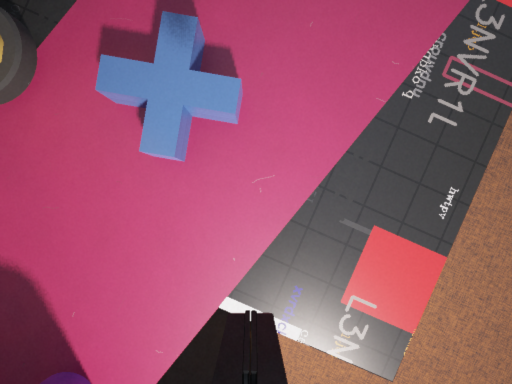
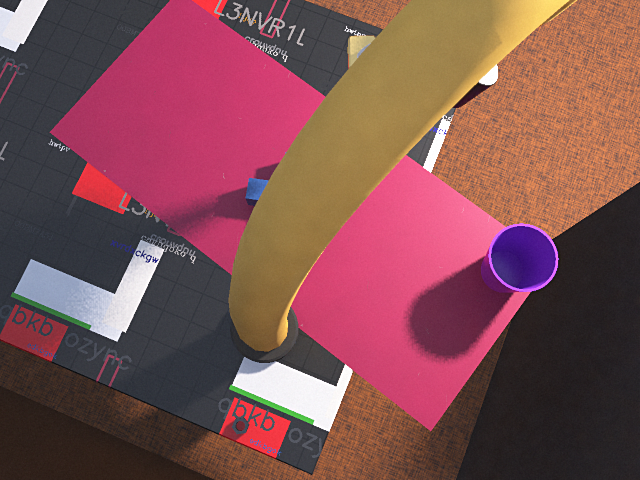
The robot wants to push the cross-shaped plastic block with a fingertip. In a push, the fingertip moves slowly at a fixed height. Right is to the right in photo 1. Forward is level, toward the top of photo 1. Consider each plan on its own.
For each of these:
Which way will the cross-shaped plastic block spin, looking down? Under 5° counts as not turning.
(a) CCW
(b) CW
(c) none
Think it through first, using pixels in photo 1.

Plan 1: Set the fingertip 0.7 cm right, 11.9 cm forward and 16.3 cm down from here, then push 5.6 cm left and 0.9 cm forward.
Center of mass: (174, 91)
Path: (259, 110) to (198, 99)
The line of the push goes through the center of mass.
That leaves almost no lever to turn it.
Answer: c

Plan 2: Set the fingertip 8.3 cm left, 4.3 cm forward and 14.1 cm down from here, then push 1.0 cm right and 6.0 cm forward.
Center of mass: (174, 91)
Path: (152, 191) to (164, 119)
The line of the push goes through the center of mass.
That leaves almost no lever to turn it.
Answer: c
